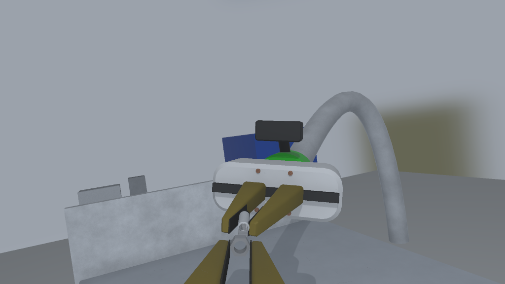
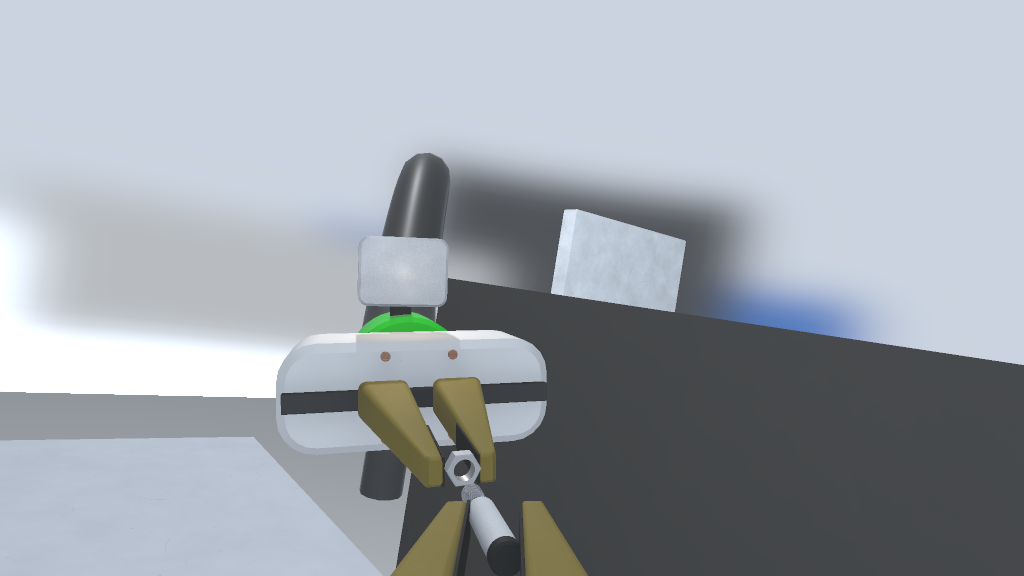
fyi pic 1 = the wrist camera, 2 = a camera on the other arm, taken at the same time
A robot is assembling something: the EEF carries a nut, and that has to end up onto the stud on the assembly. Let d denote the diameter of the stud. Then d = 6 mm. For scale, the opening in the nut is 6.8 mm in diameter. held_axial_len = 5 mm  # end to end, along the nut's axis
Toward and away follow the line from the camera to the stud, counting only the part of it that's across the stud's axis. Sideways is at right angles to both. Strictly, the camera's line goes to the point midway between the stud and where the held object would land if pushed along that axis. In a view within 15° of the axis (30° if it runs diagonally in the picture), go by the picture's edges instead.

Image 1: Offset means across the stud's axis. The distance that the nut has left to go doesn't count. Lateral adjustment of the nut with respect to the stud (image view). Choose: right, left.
Right
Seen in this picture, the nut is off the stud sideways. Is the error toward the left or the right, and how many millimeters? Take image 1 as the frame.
Toward the left, 1 mm
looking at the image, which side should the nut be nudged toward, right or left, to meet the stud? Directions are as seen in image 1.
right
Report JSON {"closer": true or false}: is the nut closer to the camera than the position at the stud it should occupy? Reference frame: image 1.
{"closer": true}
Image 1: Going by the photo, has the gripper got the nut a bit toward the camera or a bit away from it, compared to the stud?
A bit toward the camera, 1 mm.
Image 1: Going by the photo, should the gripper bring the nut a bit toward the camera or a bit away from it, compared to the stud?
A bit away from the camera, 1 mm.
